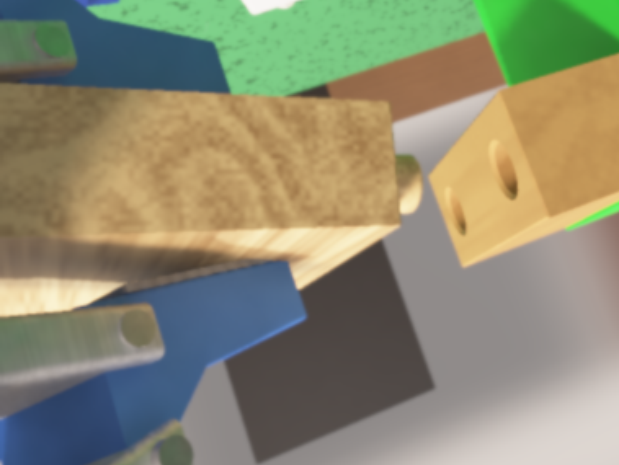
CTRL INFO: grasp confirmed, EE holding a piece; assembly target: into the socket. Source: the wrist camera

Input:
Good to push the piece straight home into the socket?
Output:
No. Tilt the piece's rear end 17° down in the image and 10° away from the camera, pivoting on its leading end. Move the piece 3 mm down in the image and 17 mm away from the camera. Then push it straight in.
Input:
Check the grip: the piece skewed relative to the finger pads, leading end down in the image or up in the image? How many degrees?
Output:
down, 15°
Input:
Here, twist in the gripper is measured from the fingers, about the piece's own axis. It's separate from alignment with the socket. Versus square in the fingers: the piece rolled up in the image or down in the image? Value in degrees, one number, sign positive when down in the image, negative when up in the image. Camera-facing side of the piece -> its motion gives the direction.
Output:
1
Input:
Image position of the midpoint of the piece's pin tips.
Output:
(370, 213)
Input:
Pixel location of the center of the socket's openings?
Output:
(476, 193)
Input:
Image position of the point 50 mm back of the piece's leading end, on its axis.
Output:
(36, 221)
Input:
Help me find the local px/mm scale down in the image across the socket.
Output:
4.9
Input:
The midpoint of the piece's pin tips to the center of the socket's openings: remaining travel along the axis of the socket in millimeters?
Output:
25 mm
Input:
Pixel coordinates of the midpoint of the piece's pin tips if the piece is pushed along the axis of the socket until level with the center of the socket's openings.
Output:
(498, 169)
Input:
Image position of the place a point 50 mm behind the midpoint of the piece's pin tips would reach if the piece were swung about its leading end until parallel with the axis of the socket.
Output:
(54, 322)
